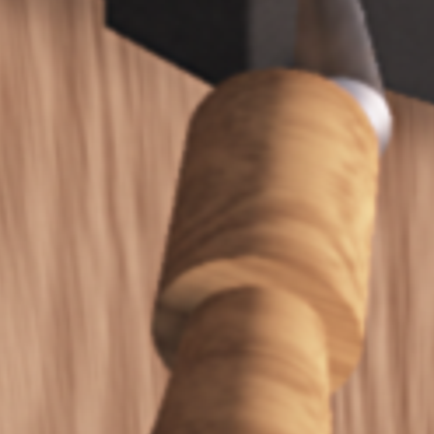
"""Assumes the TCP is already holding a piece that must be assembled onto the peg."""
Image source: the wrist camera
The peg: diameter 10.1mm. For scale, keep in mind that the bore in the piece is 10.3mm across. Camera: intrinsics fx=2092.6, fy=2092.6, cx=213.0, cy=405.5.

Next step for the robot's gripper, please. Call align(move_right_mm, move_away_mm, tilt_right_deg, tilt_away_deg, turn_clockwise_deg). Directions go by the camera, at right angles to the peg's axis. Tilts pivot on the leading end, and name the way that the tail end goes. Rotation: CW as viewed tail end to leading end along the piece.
align(4.6, 1.8, 11, -9, 0)
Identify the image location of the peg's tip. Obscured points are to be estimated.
(336, 141)
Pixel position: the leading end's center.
(282, 145)
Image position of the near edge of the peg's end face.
(330, 110)
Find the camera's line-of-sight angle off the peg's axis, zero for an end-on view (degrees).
28.4°
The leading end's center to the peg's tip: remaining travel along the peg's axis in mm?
2.1 mm
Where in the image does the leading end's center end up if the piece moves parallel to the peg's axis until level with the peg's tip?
(280, 133)
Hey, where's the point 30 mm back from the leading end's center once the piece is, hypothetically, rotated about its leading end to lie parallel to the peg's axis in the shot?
(314, 335)
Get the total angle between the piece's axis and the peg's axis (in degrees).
14.4°
